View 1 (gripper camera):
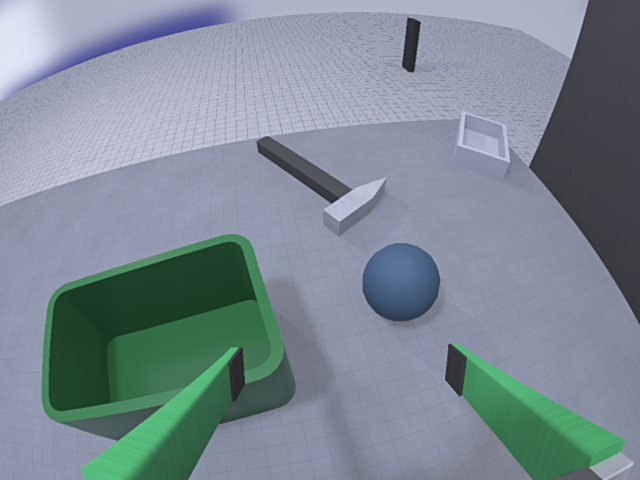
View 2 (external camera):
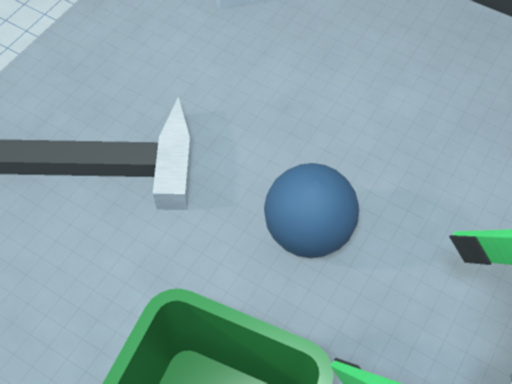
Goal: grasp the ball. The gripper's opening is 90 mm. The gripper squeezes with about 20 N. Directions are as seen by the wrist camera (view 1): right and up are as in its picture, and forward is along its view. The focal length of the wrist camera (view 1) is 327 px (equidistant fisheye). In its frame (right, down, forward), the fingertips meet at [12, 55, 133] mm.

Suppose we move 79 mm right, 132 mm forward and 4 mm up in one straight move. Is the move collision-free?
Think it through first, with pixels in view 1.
Path of the gripper's tip: [347, 367] to [427, 300]
Height above the table: 124 mm to 24 mm
After 141 mm, a finger hits the ball at [369, 294].
Answer: No.
